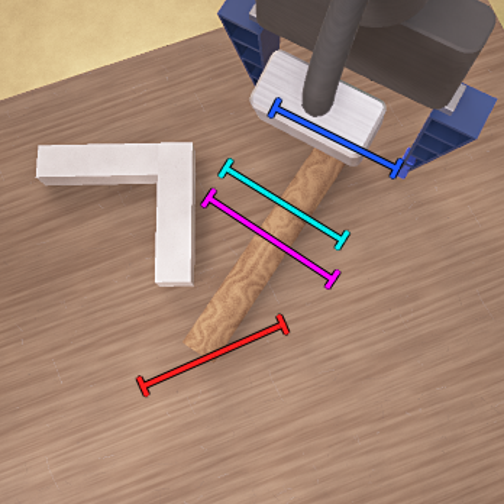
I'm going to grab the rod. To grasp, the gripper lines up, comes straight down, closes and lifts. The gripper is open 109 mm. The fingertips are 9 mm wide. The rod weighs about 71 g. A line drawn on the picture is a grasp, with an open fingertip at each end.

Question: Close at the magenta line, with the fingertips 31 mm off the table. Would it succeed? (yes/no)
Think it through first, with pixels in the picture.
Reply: Open fingertips: (208, 198) and (332, 279)
Way in: clear.
Between the pads: nothing. They close 3 mm short of it.
Answer: no
